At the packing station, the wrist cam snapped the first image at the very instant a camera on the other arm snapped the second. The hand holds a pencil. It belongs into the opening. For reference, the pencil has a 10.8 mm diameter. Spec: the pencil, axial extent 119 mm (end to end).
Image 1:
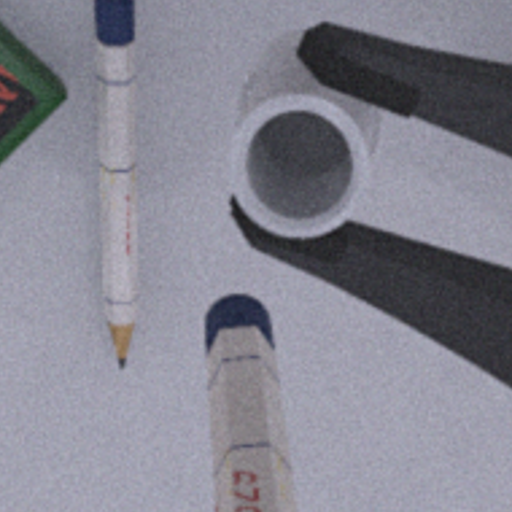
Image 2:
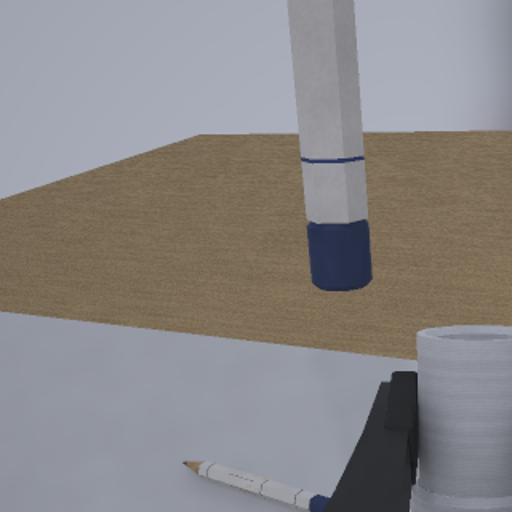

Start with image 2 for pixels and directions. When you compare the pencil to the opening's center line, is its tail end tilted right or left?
Left

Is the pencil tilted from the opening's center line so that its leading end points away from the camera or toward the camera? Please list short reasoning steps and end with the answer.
If it were straight, the pencil would be seen about 86° from end-on
It's seen about 77° from end-on
Its tail end leans 86 - 77 = 9° toward the camera, so its leading end points away from the camera
Answer: Away
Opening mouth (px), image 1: (298, 167)
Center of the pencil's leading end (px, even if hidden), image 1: (237, 322)
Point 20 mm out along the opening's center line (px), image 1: (290, 204)
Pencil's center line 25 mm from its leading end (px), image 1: (244, 395)
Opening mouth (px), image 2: (478, 332)
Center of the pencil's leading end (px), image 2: (342, 285)
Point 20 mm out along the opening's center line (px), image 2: (478, 220)
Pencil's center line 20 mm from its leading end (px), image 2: (333, 170)
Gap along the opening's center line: 8.6 mm
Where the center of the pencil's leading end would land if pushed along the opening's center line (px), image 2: (344, 333)
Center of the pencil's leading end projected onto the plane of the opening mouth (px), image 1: (242, 304)
